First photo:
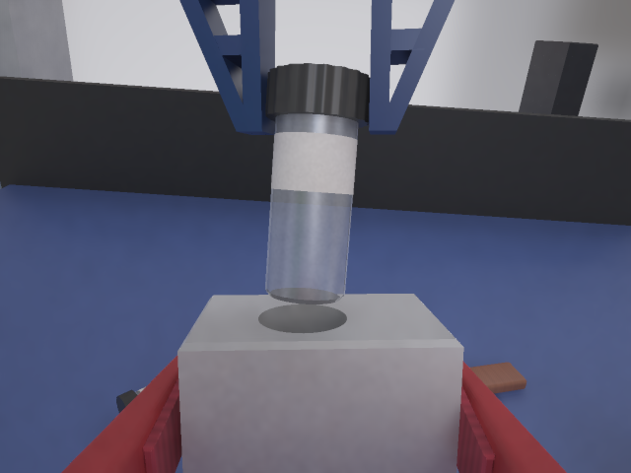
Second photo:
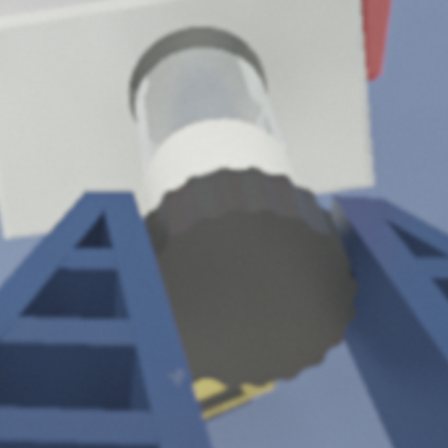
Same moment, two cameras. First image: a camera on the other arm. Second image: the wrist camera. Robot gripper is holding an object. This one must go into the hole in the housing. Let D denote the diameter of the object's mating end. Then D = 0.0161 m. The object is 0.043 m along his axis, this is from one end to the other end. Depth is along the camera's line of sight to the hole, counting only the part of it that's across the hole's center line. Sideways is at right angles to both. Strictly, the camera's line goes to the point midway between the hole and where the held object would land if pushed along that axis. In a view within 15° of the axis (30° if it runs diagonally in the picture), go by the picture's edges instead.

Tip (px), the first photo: (304, 295)
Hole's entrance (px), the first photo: (302, 317)
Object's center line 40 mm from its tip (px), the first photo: (319, 92)
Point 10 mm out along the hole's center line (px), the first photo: (302, 269)
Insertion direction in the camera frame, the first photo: [0.00, 0.99, 0.15]
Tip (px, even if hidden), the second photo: (199, 103)
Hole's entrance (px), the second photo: (197, 91)
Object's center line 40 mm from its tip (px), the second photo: (243, 284)
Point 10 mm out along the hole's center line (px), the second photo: (210, 121)
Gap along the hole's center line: 4.7 mm
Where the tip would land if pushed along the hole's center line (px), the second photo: (193, 89)
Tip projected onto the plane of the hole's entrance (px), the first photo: (304, 317)
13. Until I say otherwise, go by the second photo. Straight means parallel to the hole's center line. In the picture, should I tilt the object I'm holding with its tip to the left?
Yes
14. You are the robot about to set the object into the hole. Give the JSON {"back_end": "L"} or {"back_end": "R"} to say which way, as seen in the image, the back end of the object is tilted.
{"back_end": "L"}
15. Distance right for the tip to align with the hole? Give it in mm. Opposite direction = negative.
0.3
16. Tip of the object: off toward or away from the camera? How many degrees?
Toward, 2°
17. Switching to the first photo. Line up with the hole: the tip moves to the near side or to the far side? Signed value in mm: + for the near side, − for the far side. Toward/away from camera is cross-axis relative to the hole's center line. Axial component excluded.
-0.3
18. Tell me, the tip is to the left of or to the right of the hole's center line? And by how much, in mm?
Right, 0.4 mm
